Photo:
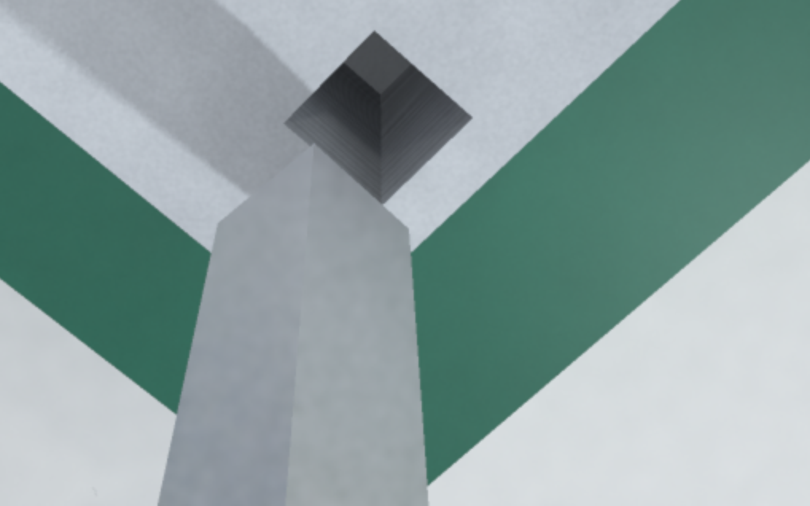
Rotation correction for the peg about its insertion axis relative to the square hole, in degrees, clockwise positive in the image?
-4
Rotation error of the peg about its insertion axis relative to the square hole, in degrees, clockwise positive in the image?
+4
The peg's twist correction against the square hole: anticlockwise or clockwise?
The twist correction is anticlockwise.
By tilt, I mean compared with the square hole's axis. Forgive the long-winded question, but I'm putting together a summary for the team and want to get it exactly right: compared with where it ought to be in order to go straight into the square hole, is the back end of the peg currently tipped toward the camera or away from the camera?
Away
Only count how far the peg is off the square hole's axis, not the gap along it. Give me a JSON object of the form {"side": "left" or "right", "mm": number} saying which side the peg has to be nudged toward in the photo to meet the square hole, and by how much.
{"side": "right", "mm": 7}
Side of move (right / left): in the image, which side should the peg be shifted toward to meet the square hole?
Right
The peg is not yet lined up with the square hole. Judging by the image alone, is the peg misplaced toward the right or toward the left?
Toward the left
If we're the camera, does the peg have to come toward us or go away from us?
toward us
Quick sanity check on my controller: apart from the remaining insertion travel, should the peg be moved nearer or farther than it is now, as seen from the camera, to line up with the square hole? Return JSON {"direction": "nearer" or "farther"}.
{"direction": "nearer"}
